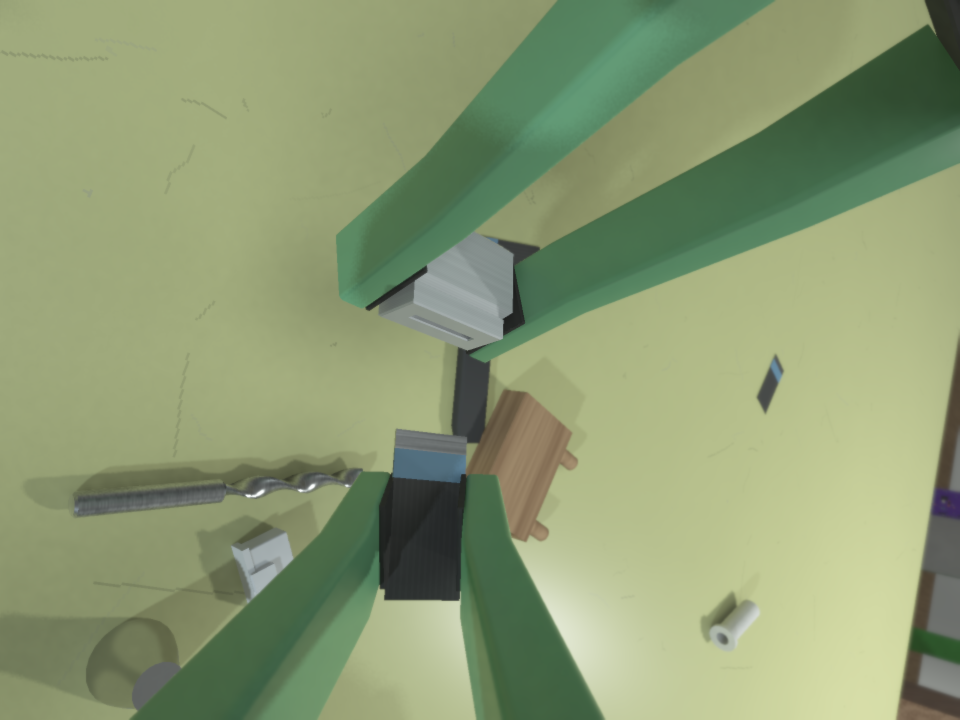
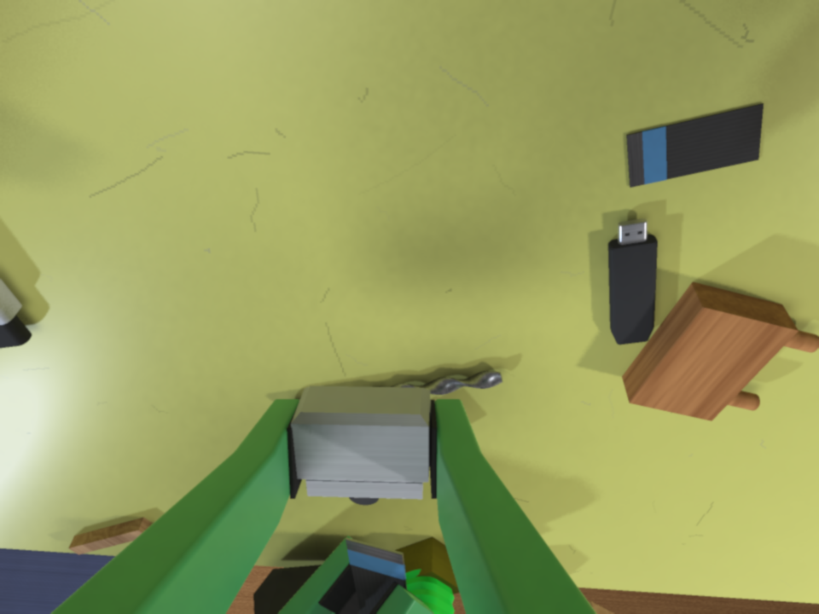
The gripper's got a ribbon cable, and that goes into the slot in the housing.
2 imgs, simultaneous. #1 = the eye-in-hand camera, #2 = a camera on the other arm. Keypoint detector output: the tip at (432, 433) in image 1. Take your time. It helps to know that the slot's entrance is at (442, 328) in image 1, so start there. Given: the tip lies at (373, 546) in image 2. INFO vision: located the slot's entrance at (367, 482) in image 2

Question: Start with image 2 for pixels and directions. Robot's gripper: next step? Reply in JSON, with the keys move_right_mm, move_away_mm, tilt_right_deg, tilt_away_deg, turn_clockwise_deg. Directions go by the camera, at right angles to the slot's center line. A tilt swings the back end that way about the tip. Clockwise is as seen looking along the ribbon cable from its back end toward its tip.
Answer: {"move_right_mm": -0.7, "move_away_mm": -2.1, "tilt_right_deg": -4, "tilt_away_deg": -4, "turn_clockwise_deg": 18}
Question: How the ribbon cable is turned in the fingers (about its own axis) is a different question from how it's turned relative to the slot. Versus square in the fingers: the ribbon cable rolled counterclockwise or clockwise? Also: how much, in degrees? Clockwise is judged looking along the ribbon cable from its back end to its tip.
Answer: Clockwise, 28°
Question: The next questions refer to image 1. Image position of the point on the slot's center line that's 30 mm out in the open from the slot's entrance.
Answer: (436, 462)
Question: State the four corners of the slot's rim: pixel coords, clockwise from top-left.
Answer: (410, 317), (415, 315), (472, 338), (467, 340)
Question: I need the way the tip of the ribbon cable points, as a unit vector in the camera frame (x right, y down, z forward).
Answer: [0.04, -0.97, 0.25]
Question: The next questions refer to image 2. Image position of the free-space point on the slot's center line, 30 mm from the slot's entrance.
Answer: (372, 571)
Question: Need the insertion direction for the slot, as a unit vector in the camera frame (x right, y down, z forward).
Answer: [-0.01, -0.90, -0.43]
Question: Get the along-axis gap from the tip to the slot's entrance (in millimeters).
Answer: 23.3 mm
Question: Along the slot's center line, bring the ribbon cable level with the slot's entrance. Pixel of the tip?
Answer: (370, 476)
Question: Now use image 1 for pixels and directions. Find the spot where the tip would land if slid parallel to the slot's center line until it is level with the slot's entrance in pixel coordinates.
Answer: (437, 331)
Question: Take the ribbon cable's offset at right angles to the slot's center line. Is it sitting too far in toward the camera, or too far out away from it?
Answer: Too far out away from it
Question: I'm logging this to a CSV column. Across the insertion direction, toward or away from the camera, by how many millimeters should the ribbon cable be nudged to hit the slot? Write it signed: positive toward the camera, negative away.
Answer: 1.9
